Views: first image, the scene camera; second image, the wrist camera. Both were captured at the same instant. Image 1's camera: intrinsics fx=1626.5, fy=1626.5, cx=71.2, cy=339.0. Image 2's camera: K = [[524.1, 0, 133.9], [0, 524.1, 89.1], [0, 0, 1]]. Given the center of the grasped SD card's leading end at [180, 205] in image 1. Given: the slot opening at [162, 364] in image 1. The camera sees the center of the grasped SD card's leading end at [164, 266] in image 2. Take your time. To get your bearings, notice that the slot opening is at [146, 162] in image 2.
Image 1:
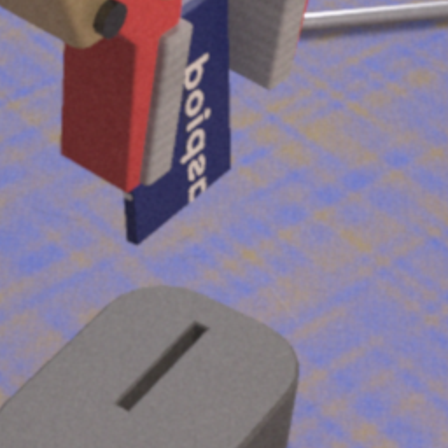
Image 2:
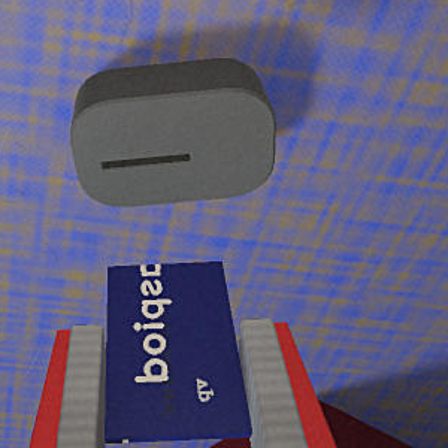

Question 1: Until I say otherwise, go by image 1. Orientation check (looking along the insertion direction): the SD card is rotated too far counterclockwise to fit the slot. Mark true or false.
False

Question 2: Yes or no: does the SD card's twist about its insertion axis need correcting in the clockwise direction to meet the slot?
No

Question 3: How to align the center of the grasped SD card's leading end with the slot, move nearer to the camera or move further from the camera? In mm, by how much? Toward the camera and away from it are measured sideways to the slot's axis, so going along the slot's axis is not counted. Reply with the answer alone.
further, 3.7 mm

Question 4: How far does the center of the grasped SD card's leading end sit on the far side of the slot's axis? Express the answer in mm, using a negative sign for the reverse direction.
-3.7

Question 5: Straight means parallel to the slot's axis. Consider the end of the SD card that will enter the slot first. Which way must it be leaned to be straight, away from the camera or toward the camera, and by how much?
Away from the camera, 3.7°

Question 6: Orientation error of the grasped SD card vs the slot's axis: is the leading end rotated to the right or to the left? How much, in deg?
right, 6.3°

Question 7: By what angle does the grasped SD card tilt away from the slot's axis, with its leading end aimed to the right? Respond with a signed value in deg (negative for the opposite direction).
6.3
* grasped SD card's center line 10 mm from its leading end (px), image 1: [177, 150]
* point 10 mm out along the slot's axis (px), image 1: [166, 322]
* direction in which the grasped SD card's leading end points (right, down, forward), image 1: [0.08, 0.76, 0.64]
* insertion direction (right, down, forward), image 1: [-0.02, 0.72, 0.70]
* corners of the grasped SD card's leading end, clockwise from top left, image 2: [107, 265], [222, 260], [221, 266], [108, 271]
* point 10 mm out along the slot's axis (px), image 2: [147, 186]
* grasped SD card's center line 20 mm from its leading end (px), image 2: [172, 363]
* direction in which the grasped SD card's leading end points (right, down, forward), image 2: [-0.02, -0.61, 0.79]
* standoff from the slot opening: 38.3 mm
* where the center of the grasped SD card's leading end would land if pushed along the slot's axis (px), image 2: [156, 154]
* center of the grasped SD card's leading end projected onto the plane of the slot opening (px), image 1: [164, 380]
